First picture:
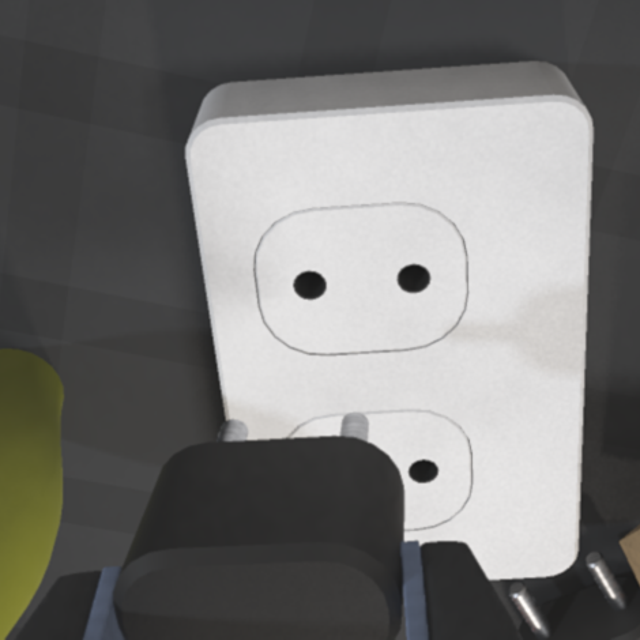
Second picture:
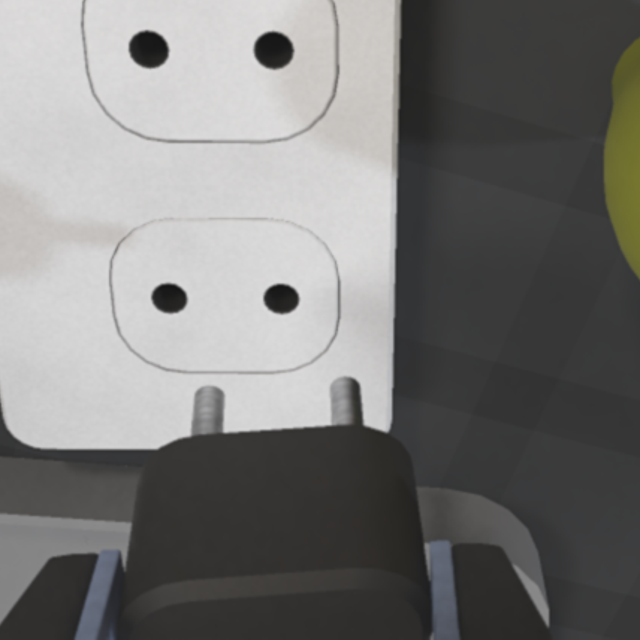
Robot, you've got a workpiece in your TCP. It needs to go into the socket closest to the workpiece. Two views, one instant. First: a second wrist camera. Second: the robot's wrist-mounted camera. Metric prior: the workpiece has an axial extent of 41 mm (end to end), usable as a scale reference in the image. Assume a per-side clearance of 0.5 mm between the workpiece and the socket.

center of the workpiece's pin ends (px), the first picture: (294, 425)
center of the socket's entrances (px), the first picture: (361, 282)
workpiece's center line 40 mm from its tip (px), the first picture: (255, 612)
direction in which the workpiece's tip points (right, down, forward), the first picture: [0.07, -0.37, 0.93]
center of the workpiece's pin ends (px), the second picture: (277, 390)
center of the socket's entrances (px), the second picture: (225, 298)
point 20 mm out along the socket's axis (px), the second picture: (210, 368)
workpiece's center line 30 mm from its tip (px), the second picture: (277, 561)
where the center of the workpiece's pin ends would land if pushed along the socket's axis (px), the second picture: (291, 269)
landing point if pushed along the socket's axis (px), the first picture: (302, 313)
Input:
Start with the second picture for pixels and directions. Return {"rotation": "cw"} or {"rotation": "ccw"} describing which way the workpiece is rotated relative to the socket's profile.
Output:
{"rotation": "ccw"}
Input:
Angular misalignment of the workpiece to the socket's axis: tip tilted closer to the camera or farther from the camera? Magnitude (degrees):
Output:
closer, 4.1 deg
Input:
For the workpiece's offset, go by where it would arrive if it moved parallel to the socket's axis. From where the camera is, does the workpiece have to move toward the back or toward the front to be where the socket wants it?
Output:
back
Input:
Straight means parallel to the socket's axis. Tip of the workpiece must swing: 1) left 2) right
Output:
2
